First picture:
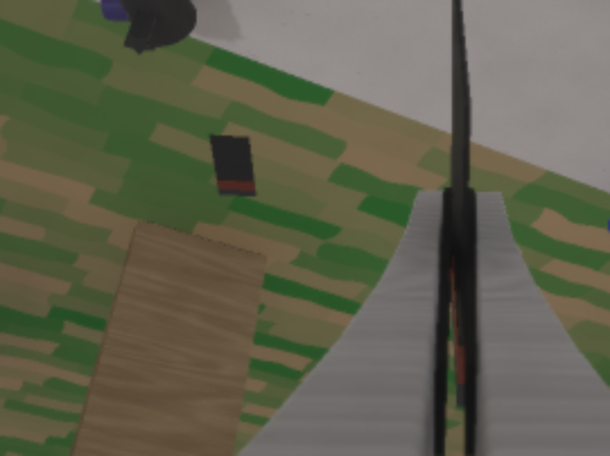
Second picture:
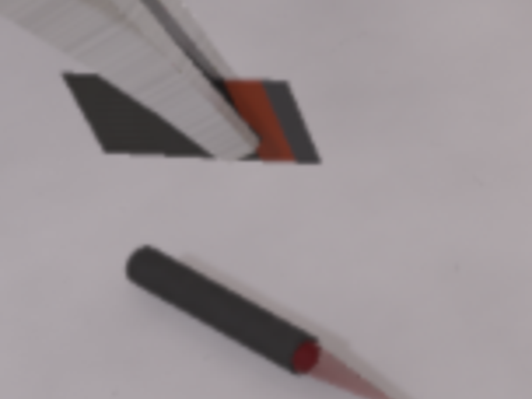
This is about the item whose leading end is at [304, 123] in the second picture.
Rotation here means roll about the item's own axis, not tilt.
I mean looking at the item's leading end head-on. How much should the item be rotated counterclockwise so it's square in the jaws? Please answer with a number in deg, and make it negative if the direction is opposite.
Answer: +4.1
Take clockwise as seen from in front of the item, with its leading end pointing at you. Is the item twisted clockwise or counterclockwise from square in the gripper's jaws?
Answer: Clockwise
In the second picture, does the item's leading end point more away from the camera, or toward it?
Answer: Toward
